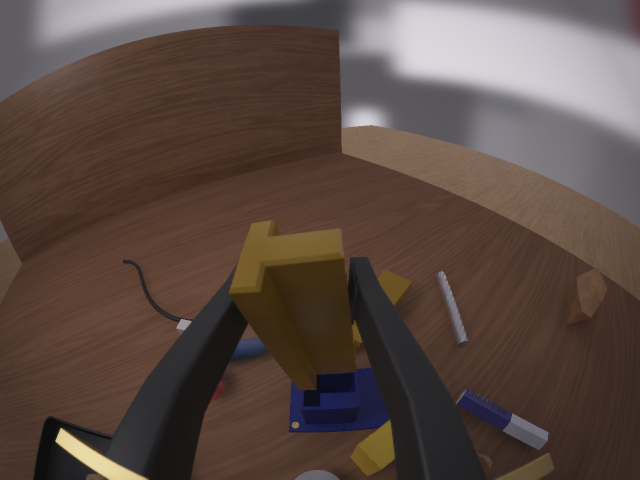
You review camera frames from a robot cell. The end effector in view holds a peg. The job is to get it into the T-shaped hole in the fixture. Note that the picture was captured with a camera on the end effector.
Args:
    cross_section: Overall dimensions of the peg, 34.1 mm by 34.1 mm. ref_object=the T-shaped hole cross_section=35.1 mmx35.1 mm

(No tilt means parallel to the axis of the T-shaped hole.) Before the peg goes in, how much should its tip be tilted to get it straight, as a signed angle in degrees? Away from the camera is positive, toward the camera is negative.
-6°
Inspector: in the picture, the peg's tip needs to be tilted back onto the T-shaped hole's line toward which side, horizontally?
Left
